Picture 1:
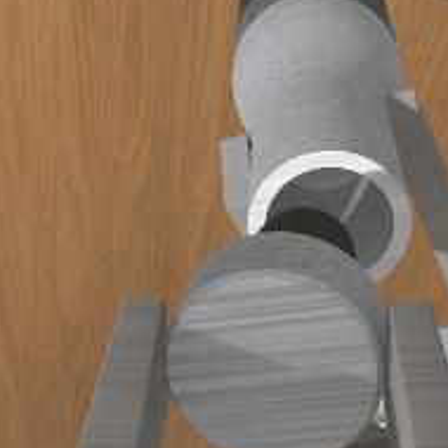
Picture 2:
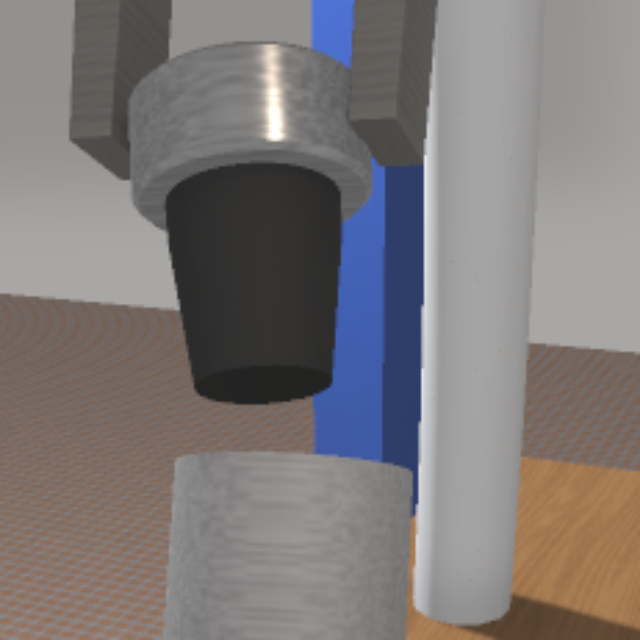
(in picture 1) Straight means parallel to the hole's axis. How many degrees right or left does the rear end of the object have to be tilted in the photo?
8° right.
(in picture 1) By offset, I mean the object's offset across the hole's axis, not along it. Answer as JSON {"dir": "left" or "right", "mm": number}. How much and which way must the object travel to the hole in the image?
{"dir": "right", "mm": 5}
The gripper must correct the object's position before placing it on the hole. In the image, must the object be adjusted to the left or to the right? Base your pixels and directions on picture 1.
To the right
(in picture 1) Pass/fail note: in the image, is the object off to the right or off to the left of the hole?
Off to the left
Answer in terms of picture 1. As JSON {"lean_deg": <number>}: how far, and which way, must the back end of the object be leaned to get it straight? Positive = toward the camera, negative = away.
{"lean_deg": -4}
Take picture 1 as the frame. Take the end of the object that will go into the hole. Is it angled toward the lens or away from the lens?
Away from the lens
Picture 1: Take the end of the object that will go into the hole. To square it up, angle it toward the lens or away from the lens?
Toward the lens
